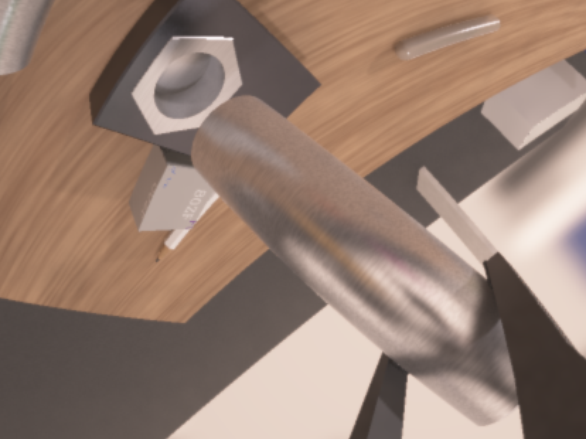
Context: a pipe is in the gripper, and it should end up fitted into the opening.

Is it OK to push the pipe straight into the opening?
No. Swing the pipe's tail end 11° to the left, pivoting on its tip. Shift the pipe 4.4 mm to the left and 4.4 mm away from the viewer. Then push it straight in.
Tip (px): x=232, y=138
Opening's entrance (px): x=190, y=87
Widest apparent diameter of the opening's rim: 79 px
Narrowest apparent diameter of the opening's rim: 57 px
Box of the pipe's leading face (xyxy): [191, 95, 269, 179]
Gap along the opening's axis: 47.9 mm
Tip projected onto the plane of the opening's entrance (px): x=195, y=75
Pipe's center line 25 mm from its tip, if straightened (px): x=262, y=186
